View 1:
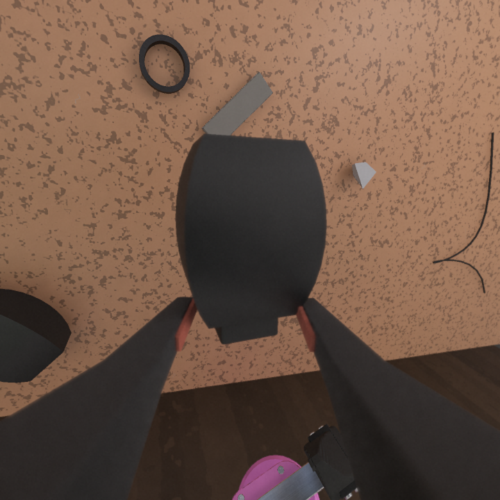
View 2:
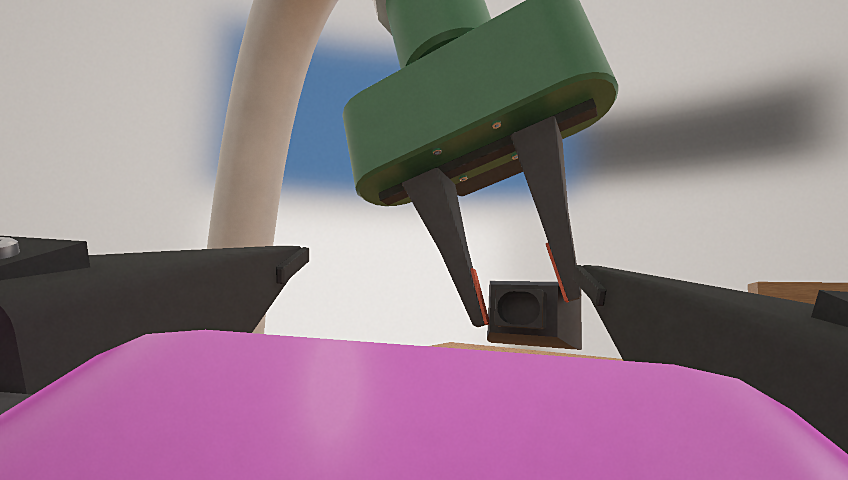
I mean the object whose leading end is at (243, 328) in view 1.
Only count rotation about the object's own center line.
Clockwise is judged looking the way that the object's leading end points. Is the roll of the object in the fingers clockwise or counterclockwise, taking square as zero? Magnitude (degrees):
18° counterclockwise
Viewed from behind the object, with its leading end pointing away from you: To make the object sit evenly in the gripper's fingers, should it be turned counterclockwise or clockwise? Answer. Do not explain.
Clockwise
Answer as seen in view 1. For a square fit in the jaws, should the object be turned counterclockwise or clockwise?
Clockwise
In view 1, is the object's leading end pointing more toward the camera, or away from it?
Away
